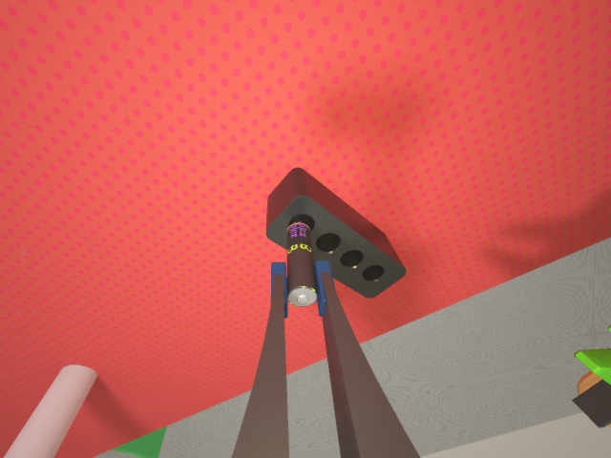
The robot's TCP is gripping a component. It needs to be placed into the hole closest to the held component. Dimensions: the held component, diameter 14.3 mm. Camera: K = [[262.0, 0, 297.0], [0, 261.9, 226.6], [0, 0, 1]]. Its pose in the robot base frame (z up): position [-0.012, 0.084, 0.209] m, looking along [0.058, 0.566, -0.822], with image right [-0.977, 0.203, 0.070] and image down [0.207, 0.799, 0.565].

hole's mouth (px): [302, 225]
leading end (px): [298, 231]
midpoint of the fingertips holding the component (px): [300, 269]
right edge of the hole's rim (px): [314, 224]
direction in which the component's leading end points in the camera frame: [-0.03, -0.59, 0.80]
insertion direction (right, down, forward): [-0.07, -0.56, 0.82]
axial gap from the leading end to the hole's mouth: 10.7 mm
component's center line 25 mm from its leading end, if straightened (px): [301, 258]
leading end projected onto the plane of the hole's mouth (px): [297, 221]
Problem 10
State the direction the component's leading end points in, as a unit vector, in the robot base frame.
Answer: [-0.04, -0.03, -1.00]
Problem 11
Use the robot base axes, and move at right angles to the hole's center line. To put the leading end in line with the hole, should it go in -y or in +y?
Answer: +y
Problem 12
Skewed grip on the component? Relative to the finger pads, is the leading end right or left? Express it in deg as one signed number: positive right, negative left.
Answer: +2
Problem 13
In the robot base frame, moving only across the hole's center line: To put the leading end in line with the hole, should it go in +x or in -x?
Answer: -x
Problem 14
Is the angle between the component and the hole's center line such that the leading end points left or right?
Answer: right
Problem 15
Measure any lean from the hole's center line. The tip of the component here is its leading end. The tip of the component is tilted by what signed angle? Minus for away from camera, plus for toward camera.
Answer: +2°
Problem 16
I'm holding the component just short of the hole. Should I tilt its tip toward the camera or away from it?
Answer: Away from the camera.
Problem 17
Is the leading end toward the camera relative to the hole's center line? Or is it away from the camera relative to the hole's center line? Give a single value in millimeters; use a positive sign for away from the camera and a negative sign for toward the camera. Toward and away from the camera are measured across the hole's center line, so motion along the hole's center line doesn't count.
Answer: -4.0
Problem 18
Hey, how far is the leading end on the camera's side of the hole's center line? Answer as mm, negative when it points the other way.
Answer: +4.0
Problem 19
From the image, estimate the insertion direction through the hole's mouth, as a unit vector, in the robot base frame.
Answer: [0.00, 0.00, -1.00]
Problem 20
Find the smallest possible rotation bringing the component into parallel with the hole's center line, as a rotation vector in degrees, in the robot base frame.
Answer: [1, -2, 0]
